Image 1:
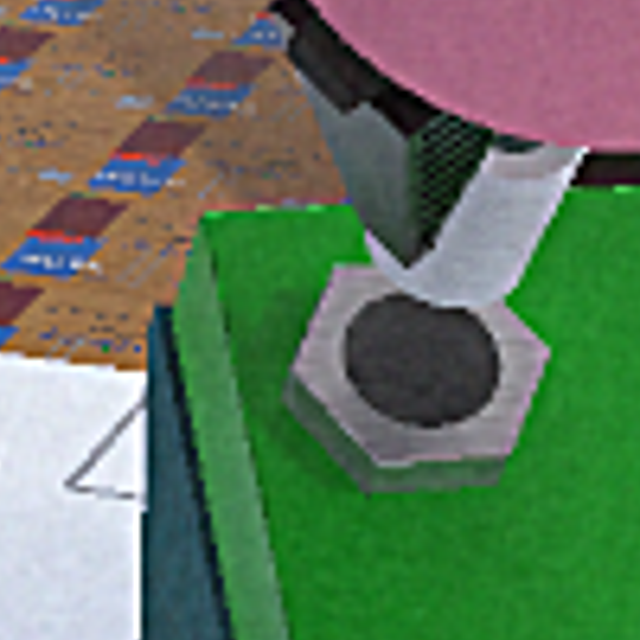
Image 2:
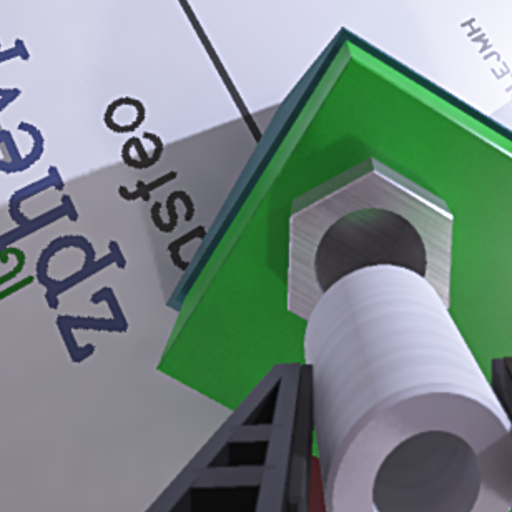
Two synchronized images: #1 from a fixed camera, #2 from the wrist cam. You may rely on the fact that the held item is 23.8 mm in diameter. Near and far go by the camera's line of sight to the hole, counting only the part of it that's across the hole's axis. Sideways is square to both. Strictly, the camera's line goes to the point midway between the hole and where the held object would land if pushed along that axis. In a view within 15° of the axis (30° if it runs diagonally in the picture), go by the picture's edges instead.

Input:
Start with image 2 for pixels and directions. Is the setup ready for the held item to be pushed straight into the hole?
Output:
Not yet. Swing the held item's back end 6.4° to the left, pivoting on its leading end. Shift the held item 1 mm to the right and 3 mm away from the viewer. Then slide it straight in.
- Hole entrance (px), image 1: (421, 358)
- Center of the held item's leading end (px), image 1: (444, 241)
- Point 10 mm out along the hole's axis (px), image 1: (435, 323)
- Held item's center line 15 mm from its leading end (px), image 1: (476, 177)
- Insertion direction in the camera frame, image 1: [-0.06, 0.50, 0.86]
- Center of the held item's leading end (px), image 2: (377, 337)
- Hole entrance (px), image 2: (371, 263)
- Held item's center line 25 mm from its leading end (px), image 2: (418, 460)
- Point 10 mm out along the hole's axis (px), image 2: (375, 288)
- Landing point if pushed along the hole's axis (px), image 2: (364, 251)
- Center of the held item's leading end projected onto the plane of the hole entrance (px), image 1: (401, 351)
